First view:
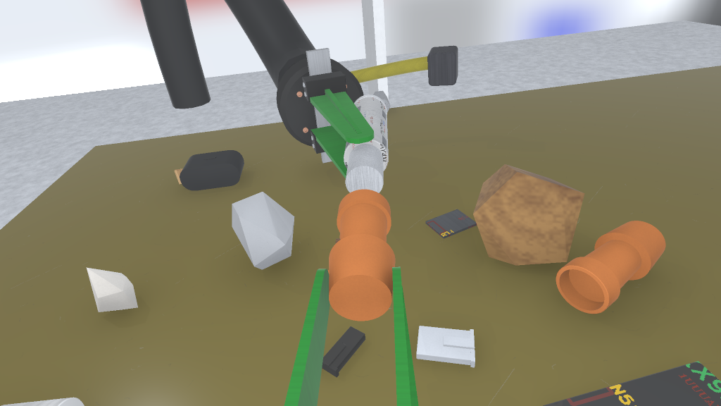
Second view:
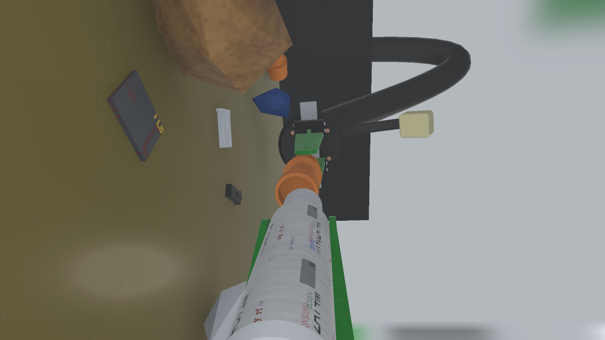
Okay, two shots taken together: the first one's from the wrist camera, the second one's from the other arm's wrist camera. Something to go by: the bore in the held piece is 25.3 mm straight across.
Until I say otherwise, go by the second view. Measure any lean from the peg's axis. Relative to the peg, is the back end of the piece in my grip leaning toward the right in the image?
Yes
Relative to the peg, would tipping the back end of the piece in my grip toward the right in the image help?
No
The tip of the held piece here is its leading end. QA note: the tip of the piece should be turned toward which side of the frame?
Right
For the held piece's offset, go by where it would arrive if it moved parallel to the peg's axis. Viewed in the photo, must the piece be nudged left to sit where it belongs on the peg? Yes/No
No
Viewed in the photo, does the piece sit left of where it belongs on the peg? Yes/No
Yes
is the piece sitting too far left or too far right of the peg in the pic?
too far left
